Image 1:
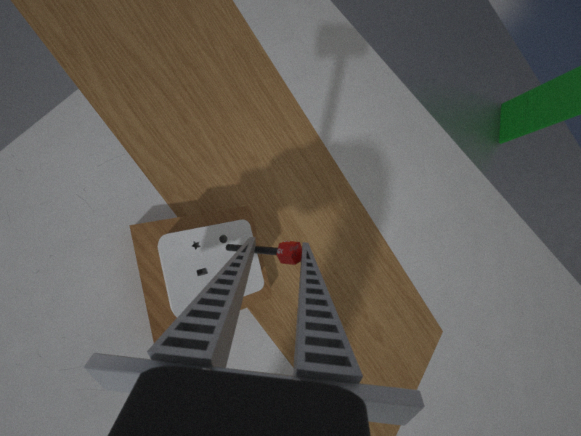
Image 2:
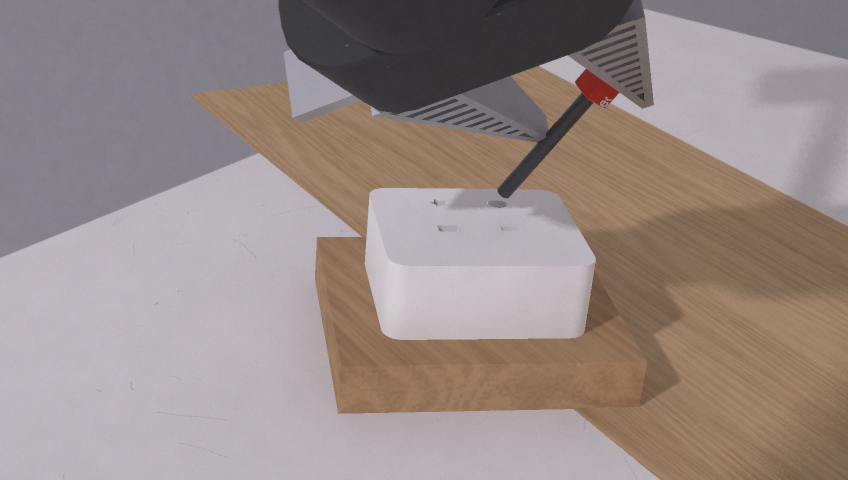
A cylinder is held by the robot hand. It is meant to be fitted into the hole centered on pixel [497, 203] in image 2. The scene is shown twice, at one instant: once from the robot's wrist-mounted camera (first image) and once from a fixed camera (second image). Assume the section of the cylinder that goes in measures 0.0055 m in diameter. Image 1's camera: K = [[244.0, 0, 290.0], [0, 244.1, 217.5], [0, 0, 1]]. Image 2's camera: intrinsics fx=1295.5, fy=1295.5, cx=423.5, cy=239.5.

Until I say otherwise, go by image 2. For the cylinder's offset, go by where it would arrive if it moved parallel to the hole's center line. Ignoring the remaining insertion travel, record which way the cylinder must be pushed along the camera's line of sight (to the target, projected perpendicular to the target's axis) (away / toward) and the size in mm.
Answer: Away, 7.5 mm
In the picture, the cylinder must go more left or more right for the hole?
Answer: More left
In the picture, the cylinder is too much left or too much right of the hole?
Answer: Too much right
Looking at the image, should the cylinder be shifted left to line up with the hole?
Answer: Yes
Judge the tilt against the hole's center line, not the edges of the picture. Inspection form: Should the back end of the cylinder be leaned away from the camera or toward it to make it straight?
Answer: The back end should be leaned 9° away from the camera.
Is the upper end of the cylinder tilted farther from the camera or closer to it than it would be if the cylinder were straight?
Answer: closer
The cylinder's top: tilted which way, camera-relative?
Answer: Toward the camera.
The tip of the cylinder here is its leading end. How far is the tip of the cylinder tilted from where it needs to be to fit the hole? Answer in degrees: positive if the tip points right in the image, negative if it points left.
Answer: -30°
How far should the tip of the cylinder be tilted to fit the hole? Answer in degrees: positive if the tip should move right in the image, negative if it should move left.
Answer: +30°
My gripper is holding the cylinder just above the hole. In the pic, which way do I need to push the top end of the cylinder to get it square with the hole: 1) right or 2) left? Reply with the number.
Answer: 2
